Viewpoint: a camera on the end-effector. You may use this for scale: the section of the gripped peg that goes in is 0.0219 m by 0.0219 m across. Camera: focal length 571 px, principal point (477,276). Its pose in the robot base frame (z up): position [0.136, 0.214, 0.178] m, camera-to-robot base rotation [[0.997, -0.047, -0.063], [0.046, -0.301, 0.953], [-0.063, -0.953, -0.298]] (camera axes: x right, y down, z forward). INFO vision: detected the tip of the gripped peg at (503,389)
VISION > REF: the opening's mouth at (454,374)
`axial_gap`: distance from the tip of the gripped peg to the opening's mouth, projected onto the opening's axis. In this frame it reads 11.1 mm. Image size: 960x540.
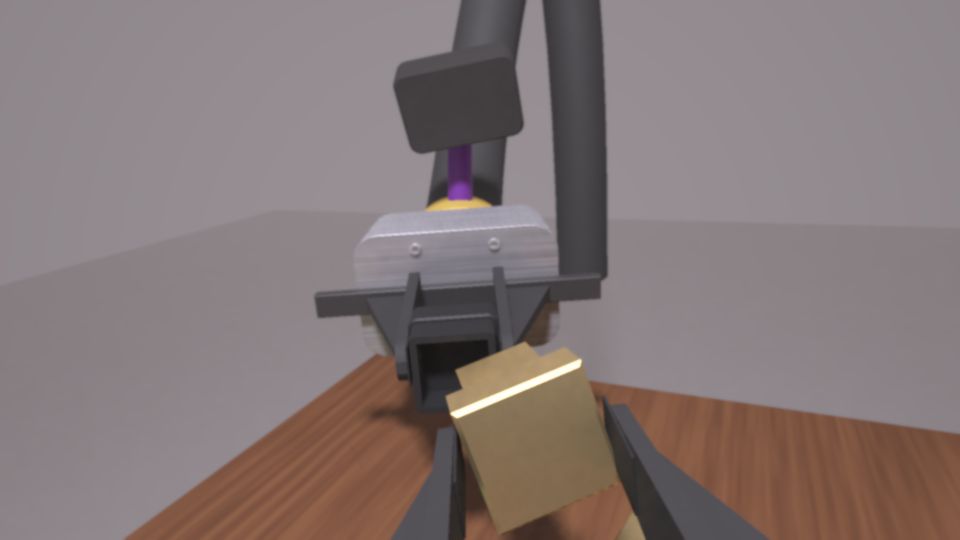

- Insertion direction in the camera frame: [-0.02, -0.29, 0.96]
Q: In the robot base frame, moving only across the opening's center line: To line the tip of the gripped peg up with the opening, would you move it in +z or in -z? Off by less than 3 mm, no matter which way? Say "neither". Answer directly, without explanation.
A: neither
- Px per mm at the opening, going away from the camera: 2.9
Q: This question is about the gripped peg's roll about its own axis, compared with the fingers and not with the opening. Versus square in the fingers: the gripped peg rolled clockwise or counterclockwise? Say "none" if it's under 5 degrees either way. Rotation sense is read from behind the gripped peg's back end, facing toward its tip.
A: Counterclockwise
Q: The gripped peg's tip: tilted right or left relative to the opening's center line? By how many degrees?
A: 8 degrees left
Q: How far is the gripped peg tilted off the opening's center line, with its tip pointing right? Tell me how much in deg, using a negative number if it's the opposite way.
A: -8
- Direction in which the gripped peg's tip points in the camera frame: [-0.14, -0.11, 0.98]
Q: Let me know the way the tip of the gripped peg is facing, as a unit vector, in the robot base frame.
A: [-0.20, 0.96, -0.18]
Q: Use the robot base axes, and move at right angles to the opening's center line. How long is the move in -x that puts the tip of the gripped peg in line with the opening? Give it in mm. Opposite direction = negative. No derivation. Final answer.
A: 15
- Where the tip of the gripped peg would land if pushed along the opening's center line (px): (501,372)
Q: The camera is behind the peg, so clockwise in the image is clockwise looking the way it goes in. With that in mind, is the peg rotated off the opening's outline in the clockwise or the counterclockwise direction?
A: It's rotated off in the counterclockwise direction.
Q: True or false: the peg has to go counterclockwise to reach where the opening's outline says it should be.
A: False.
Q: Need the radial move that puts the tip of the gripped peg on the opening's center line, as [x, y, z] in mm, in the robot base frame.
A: [-14.5, -0.9, 0.4]
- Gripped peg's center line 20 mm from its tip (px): (517,412)
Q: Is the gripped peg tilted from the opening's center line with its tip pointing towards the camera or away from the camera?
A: Away
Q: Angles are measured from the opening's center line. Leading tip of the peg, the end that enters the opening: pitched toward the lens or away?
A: Away
